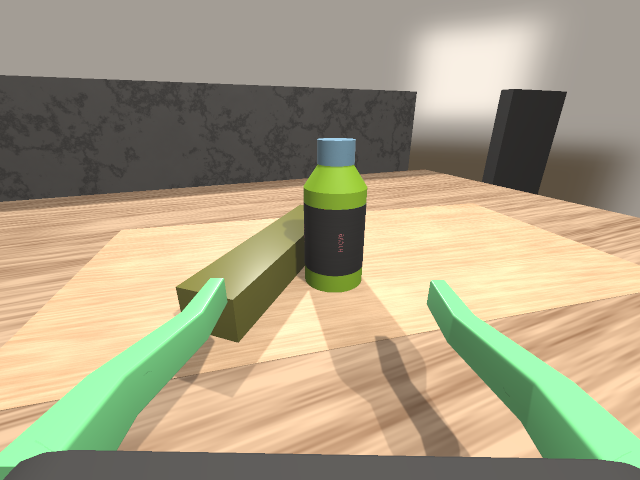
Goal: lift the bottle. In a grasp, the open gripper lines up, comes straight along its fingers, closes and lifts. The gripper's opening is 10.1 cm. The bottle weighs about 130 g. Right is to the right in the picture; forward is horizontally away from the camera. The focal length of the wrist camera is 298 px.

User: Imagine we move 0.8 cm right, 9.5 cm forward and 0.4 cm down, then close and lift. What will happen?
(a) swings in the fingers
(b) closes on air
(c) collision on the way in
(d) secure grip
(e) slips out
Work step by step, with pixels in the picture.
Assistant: Open fingertips: (270, 231) and (397, 232)
Their height above the table: 4.4 cm
Way in: clear.
The fingers overlap it by 1.9 cm from their tips.
Width at the pads: 4.7 cm
Once gripped, the pads press on it about 10° from head-on.
Weight: about 130 g
Center of mass: (334, 224)
The pads can hold that.
Answer: d

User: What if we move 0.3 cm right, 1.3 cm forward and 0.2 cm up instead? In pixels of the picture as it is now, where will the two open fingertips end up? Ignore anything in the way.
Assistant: (239, 274) and (427, 276)

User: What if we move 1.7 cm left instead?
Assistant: (192, 290) and (394, 292)
